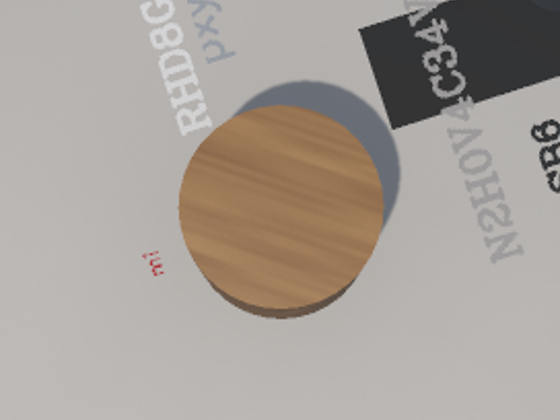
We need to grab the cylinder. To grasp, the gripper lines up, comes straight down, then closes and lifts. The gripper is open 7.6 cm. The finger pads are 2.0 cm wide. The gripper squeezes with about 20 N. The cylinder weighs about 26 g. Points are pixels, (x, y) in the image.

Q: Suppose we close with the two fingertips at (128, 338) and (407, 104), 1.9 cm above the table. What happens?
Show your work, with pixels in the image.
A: Way in: clear.
The fingers overlap it by 1.6 cm from their tips.
Width at the pads: 3.9 cm
Once gripped, the pads press on it head-on.
Weight: about 26 g
Center of mass: (281, 218), 0.1 cm horizontally from the middle of where it's gripped
The pads can hold that.
Answer: It's held firmly, and lifts cleanly.
